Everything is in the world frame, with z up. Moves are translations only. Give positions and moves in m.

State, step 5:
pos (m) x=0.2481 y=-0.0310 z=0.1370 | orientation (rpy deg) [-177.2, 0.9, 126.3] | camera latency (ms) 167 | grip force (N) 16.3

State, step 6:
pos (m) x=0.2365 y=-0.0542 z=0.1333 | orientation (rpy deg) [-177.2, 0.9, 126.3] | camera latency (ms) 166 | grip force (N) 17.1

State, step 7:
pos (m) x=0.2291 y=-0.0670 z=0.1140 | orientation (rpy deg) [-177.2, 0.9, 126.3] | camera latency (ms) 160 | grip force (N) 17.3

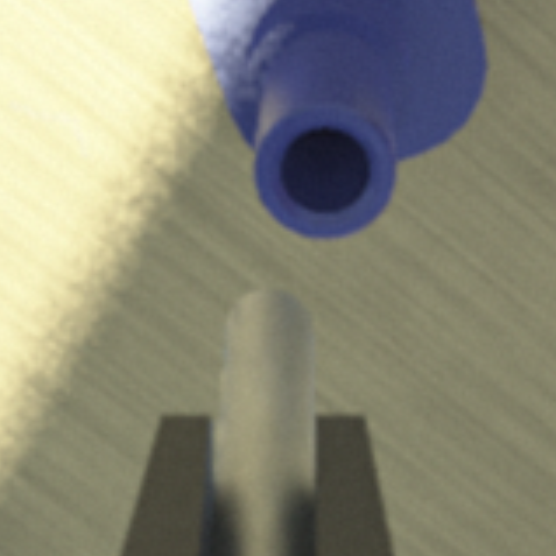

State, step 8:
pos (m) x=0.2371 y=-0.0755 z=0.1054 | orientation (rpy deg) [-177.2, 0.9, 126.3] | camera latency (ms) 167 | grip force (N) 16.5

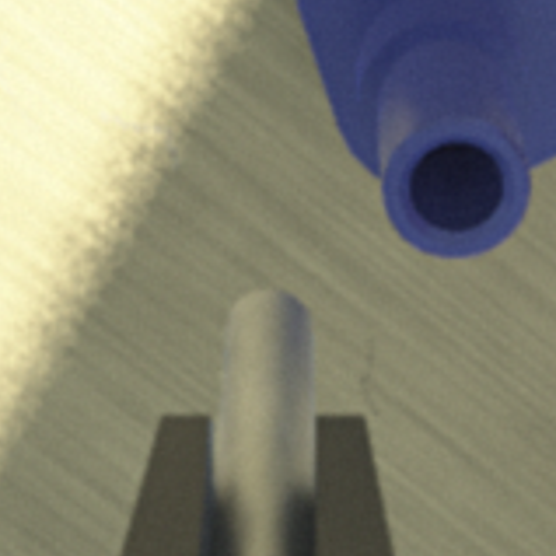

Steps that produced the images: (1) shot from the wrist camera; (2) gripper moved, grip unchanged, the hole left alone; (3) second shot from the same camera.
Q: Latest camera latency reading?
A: 167 ms
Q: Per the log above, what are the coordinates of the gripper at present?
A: x=0.2371 y=-0.0755 z=0.1054
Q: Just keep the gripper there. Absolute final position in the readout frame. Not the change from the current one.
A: x=0.2371 y=-0.0755 z=0.1054
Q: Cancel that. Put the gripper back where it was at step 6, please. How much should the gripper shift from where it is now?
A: x=-0.0006 y=0.0213 z=0.0279
